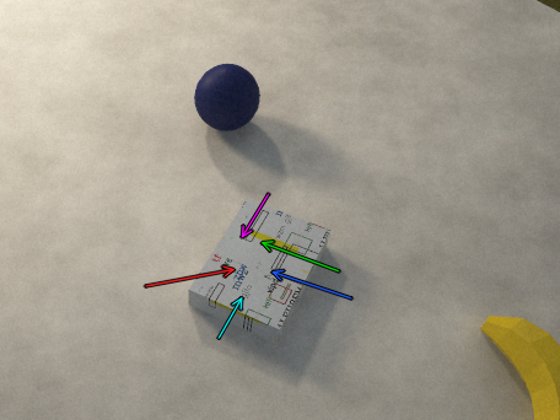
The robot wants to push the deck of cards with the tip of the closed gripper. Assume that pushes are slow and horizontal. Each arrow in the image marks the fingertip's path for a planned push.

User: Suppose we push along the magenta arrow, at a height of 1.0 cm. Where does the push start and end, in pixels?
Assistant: From (268, 194) to (242, 236)

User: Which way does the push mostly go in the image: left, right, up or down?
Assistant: down

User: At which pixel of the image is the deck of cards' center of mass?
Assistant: (260, 266)

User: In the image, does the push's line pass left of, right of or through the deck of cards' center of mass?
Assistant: Left of it

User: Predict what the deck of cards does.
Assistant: It slides, and turns counterclockwise by about 20° (seen from above).
